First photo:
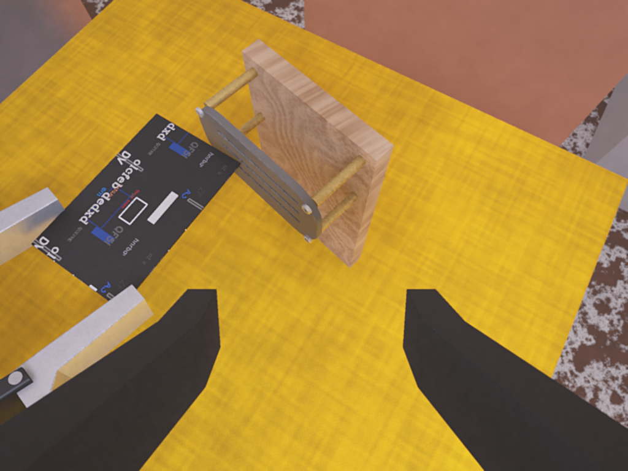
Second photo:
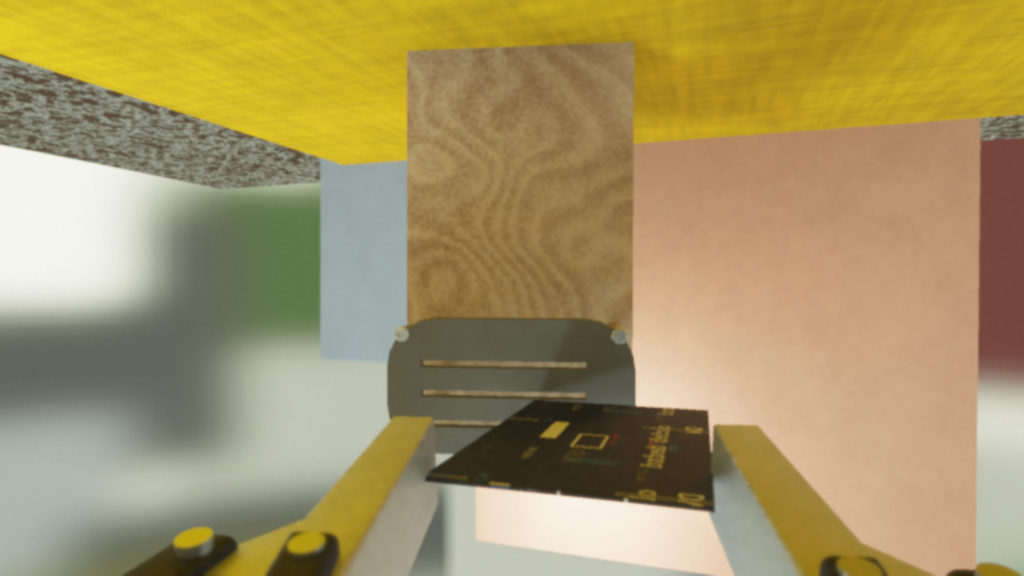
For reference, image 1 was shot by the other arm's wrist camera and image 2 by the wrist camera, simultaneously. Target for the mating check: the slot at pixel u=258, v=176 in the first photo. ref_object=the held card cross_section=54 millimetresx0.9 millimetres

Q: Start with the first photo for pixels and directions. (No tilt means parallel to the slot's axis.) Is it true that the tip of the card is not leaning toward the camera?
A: Yes
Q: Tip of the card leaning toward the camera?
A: No
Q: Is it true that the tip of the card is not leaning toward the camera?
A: Yes
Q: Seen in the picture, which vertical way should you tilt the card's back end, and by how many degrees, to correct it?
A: Up, 10.0°
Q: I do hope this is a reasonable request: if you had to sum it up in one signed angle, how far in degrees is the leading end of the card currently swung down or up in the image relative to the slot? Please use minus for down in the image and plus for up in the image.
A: +10.0°
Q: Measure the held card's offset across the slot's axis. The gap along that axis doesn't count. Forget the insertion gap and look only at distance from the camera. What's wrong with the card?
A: Too far from the camera.
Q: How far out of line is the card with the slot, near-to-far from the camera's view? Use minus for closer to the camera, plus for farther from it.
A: +18.2 mm
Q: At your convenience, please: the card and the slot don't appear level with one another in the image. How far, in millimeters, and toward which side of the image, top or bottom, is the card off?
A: Toward the top, 32.8 mm
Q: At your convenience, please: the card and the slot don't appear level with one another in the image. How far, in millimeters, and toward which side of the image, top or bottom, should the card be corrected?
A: Toward the bottom, 32.8 mm
